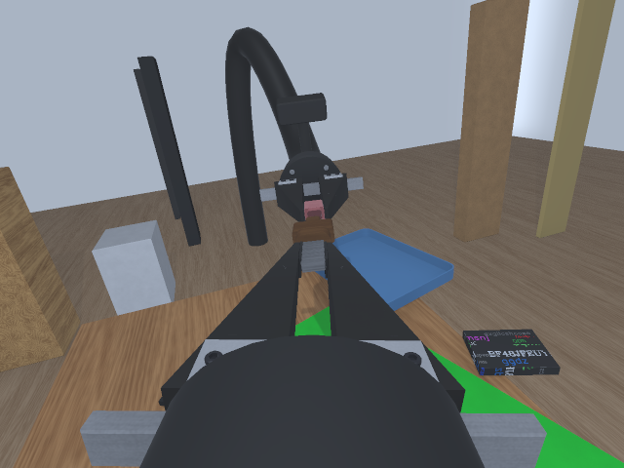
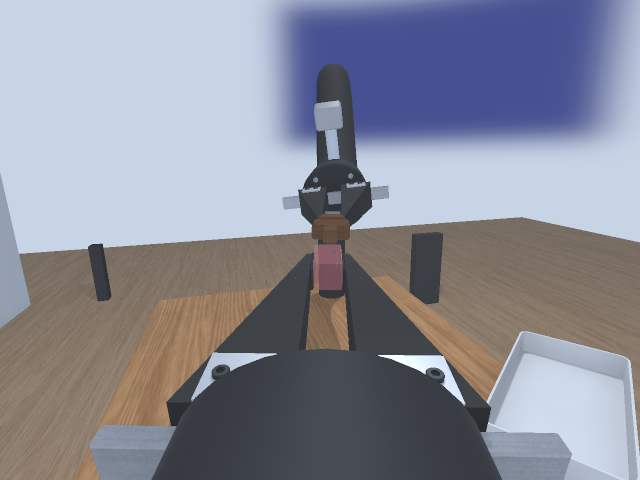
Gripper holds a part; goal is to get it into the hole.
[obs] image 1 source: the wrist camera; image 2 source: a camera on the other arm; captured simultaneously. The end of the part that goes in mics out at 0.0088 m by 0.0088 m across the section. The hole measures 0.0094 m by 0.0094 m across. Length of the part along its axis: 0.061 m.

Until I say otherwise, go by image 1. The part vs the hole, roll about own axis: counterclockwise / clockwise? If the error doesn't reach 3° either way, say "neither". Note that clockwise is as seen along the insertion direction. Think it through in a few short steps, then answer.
Across its tip, its midline runs from (306, 223) to (320, 222)
Matched to the hole, that would run from (306, 223) to (320, 222)
So it's rolled about 0°
=> neither
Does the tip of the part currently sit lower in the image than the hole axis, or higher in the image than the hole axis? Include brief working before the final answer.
Tip at (313, 222), hole at (314, 217)
Gap along the axis ≈ 23.4 mm
Pushed straight in, it lands at (312, 213)
Its miss has a component of 3.5 px up in the image
Scale that way ≈ 1.42 px/mm
Offset = 3.5 / 1.42 = 2.5 mm
=> higher
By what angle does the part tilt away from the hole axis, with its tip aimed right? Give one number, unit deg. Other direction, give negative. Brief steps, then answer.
Tip at (313, 222)
50 mm back along its center line: (313, 257)
If it were straight, that would be at (316, 250)
The difference has a component of 2.8 px left
At about 2.07 px/mm, that's 2.8 / 2.07 = 1.4 mm
Its rear end leans asin(1.4 / 50) = 2° that way, so its tip points right
=> 2
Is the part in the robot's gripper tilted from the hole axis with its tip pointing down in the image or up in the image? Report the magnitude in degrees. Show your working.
Tip at (313, 222)
50 mm back along its center line: (313, 257)
If it were straight, that would be at (316, 250)
The difference has a component of 7.1 px down in the image
At about 1.94 px/mm, that's 7.1 / 1.94 = 3.7 mm
Its rear end leans asin(3.7 / 50) = 4° that way, so its tip points up in the image
=> up, 4°
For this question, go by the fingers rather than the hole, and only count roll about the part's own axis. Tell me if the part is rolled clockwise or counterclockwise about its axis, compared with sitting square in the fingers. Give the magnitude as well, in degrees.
counterclockwise, 7°
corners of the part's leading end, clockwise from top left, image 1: (306, 217), (319, 215), (320, 228), (307, 229)
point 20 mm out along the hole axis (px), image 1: (315, 225)
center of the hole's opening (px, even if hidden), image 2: (327, 256)
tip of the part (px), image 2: (330, 236)
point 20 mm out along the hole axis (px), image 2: (328, 242)
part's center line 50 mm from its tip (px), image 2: (332, 217)
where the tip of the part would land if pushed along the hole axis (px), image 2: (330, 251)
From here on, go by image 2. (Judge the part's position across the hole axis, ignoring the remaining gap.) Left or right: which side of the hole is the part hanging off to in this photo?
right
